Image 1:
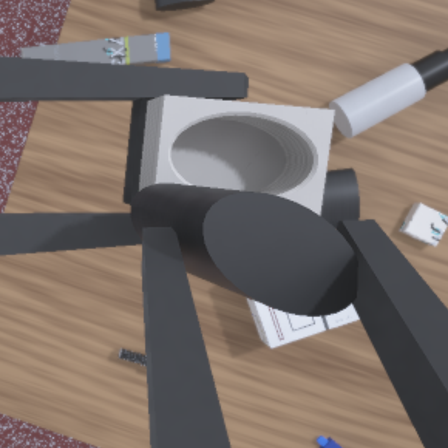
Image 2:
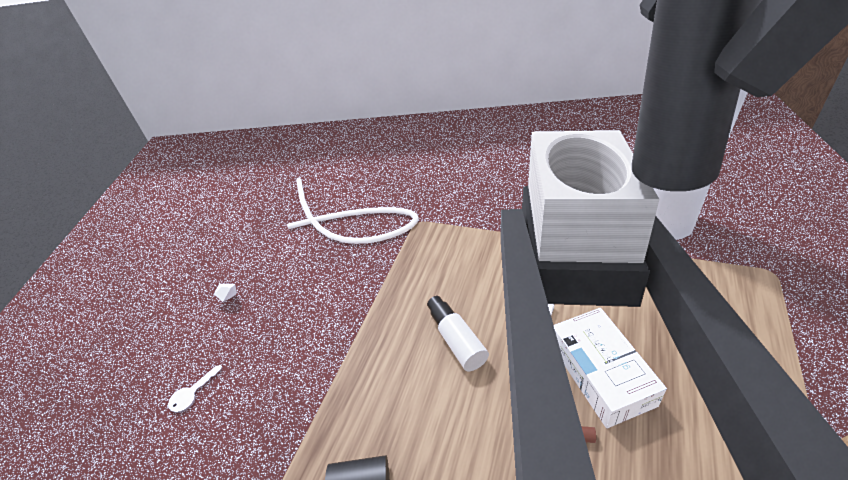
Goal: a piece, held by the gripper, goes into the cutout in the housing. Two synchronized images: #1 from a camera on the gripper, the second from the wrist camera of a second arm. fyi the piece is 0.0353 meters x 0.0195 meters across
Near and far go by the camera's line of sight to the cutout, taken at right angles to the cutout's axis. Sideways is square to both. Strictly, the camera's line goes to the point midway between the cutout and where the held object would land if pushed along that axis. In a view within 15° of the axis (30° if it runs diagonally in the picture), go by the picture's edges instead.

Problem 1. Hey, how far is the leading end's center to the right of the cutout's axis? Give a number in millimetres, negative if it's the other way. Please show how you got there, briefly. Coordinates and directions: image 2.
Leading end at (674, 165), cutout at (586, 160)
Gap along the axis ≈ 3.9 mm
Pushed straight in, it lands at (671, 179)
Its miss has a component of 86.9 px to the right
Scale that way ≈ 4.07 px/mm
Offset = 86.9 / 4.07 = 21.4 mm
Answer: 21.4
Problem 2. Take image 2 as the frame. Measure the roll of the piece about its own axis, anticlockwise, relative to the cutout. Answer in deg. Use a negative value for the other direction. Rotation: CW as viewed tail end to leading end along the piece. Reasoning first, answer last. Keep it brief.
Across its leading end, its midline runs from (633, 161) to (719, 170)
Matched to the cutout, that would run from (633, 166) to (716, 165)
So it's rolled about 23° clockwise
Answer: -23
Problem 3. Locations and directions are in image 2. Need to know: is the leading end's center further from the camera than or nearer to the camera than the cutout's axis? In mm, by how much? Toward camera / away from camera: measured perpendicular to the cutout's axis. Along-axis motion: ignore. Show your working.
Image 2: leading end at (674, 165), cutout at (586, 160)
Image 1: leading end at (193, 231), cutout at (243, 157)
Let g be the gap along the axis, d the offset away from image 2's camera, and s the offset to the right in image 2
s ≈ 21.4 mm
In image 2 it looks 0.5 mm out along the axis: 0.91 g + 0.42 d - 0.04 s = 0.5
In image 1 it looks -10.9 mm out along the axis: 0.33 g + 0.88 d - 0.35 s = -10.9
Solving: g = 4.0 mm, d = -5.4 mm
Answer: 5.4 mm nearer
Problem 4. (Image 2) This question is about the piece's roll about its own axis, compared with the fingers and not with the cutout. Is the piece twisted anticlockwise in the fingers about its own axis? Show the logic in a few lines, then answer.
Across its leading end, its midline runs from (633, 161) to (719, 170)
Square in the fingers, that would run from (635, 167) to (714, 163)
So it's rolled about 30° clockwise
Answer: No
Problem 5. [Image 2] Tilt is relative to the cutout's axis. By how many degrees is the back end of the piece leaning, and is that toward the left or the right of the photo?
2°, toward the left.
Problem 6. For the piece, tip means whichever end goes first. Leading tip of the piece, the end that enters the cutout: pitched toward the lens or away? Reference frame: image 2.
Toward the lens
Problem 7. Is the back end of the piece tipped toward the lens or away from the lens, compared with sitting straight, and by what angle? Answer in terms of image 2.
Away from the lens, 6°
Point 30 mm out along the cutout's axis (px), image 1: (294, 157)
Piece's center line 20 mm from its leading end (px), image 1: (230, 241)
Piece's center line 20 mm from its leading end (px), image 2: (691, 82)
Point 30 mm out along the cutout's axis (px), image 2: (602, 47)
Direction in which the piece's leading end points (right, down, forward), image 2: [0.06, 0.89, 0.46]
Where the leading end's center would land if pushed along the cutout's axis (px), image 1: (189, 230)
